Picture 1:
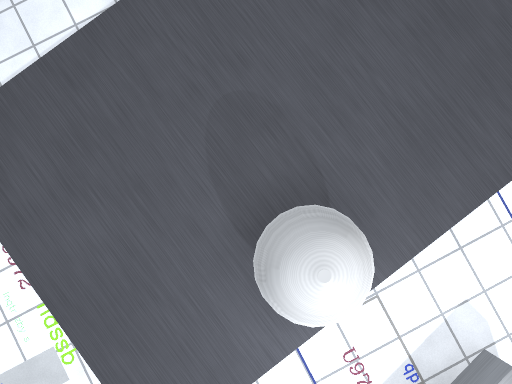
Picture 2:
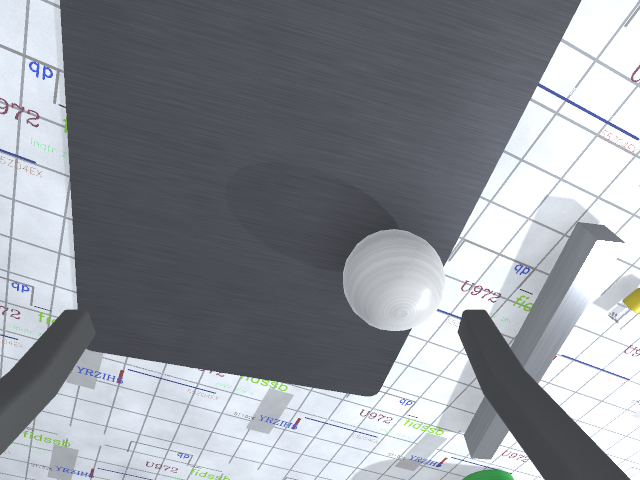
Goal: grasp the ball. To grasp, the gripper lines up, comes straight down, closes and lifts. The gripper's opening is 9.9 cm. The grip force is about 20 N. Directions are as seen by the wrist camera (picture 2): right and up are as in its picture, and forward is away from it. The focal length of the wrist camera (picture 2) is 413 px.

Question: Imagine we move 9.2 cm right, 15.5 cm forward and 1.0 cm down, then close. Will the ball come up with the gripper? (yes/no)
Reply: no

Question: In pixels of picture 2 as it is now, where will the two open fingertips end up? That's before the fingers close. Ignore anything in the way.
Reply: (368, 290) and (521, 290)

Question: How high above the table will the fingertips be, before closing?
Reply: 4.6 cm
